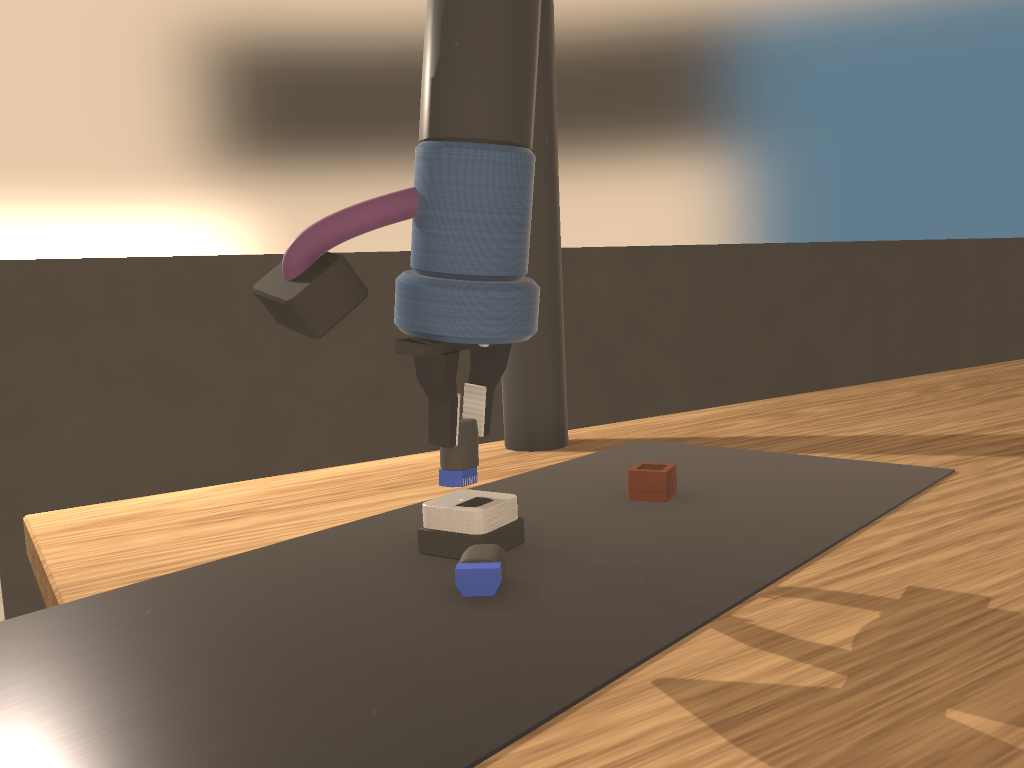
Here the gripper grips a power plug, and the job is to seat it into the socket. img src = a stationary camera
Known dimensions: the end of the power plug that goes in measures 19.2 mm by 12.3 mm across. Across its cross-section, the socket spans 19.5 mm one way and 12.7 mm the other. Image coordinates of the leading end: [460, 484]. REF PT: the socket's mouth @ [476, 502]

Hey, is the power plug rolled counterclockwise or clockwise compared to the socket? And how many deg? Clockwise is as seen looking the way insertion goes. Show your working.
Across its leading end, its midline runs from [450, 483] to [470, 485]
Matched to the socket, that would run from [450, 482] to [469, 485]
So it's rolled about 1° counterclockwise
=> 1 degree counterclockwise
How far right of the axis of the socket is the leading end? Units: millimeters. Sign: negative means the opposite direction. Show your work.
Leading end at [460, 484], socket at [476, 502]
Gap along the axis ≈ 7.9 mm
Pushed straight in, it lands at [460, 499]
Its miss has a component of 15.0 px left
Scale that way ≈ 1.98 px/mm
Offset = 15.0 / 1.98 = 7.6 mm
=> -7.6
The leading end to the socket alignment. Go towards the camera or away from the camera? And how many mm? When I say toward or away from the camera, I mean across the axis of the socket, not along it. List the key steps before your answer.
Leading end at [460, 484], socket at [476, 502]
Gap along the axis ≈ 7.9 mm
Pushed straight in, it lands at [460, 499]
Its miss has a component of 4.3 px away from the camera
Scale that way ≈ 0.47 px/mm
Offset = 4.3 / 0.47 = 9.1 mm
=> 9.1 mm towards
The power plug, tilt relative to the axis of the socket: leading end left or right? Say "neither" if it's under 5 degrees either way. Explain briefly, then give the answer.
Leading end at [460, 484]
20 mm back along its center line: [459, 445]
If it were straight, that would be at [458, 445]
The difference has a component of 1.3 px right
At about 1.97 px/mm, that's 1.3 / 1.97 = 0.7 mm
Its back end leans asin(0.7 / 20) = 2° that way, so its leading end points left
=> neither
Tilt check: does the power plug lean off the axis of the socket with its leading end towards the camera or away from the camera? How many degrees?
2 degrees towards
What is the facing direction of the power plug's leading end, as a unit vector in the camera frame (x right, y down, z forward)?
[0.02, 1.00, 0.07]
